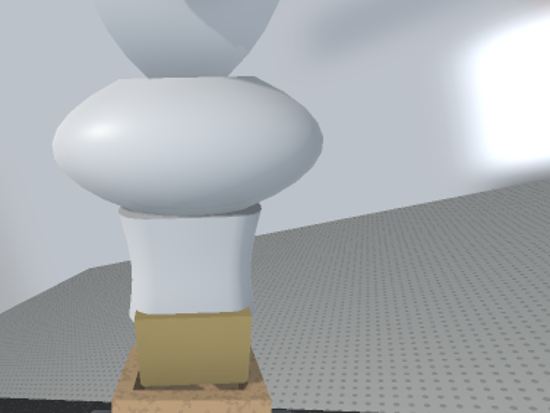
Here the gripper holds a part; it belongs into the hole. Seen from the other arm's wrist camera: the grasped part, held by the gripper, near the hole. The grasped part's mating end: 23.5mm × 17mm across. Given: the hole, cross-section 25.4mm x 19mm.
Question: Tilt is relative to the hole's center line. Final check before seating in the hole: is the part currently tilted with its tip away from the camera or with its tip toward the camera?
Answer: It is tilted with its tip 15° away from the camera.
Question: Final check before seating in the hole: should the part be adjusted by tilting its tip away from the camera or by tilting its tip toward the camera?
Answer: It should be adjusted by tilting its tip 15° toward the camera.
